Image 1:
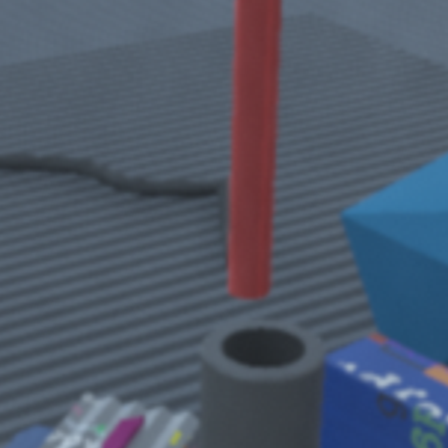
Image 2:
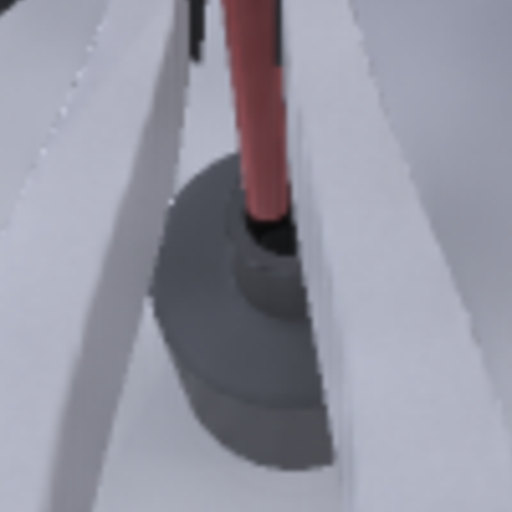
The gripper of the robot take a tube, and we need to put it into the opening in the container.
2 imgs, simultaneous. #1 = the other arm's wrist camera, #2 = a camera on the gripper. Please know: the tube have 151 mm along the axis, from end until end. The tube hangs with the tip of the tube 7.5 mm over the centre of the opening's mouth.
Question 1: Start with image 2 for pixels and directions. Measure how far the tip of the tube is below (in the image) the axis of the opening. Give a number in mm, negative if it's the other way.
0
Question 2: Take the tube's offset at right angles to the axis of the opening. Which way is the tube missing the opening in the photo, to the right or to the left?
It's missing it to the left.
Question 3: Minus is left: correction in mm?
2 mm
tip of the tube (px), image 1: (249,289)
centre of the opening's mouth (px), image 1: (263,347)
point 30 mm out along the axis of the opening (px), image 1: (272,122)
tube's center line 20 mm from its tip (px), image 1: (254,138)
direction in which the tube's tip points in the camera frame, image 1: [-0.02, 0.89, 0.45]
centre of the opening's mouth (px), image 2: (287,214)
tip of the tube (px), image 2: (267,200)
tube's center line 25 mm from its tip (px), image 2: (263,146)
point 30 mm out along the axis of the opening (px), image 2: (284,153)
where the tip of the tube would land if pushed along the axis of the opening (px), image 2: (268,214)
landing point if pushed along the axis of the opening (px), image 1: (247,342)
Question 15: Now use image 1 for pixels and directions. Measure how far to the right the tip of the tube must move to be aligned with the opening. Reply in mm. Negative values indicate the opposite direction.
+2
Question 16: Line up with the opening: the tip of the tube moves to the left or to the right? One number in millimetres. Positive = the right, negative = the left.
+2
